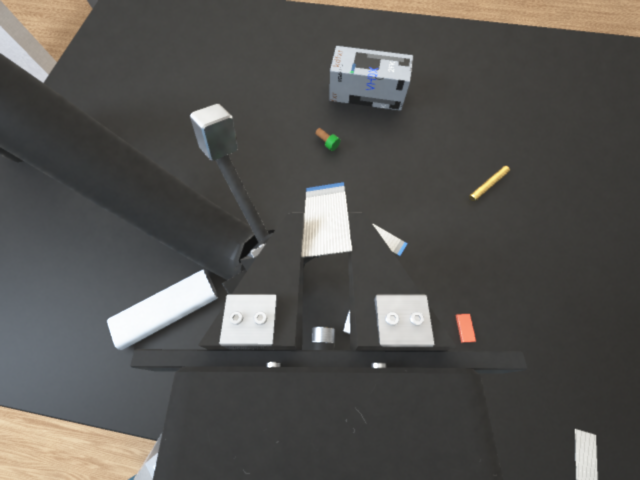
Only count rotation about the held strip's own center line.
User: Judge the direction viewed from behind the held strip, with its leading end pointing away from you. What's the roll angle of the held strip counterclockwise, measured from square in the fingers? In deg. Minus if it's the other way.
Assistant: 9
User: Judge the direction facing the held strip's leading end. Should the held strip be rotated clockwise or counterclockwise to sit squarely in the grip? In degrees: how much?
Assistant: counterclockwise, 9°
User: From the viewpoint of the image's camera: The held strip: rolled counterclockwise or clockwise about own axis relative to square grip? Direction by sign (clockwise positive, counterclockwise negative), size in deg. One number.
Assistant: -9
